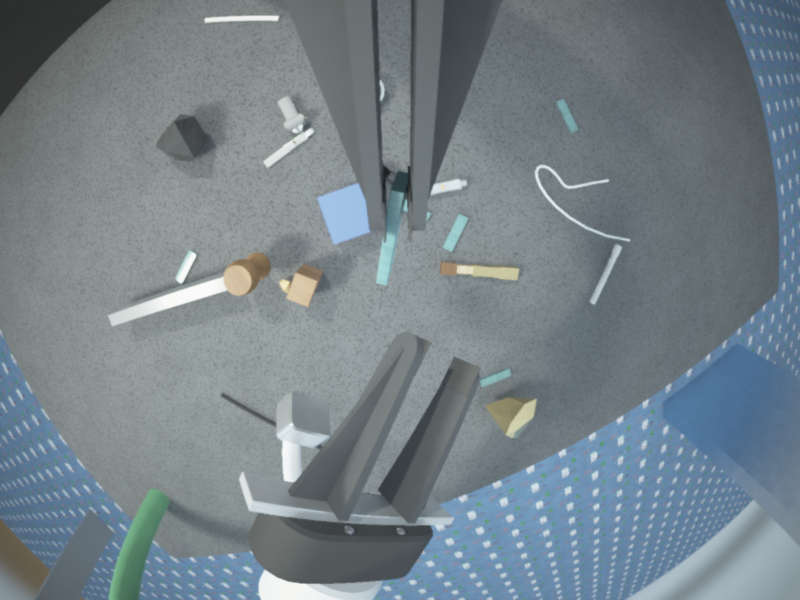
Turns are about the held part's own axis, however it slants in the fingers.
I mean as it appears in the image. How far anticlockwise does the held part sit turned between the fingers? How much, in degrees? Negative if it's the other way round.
-12

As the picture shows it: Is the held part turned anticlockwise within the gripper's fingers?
No
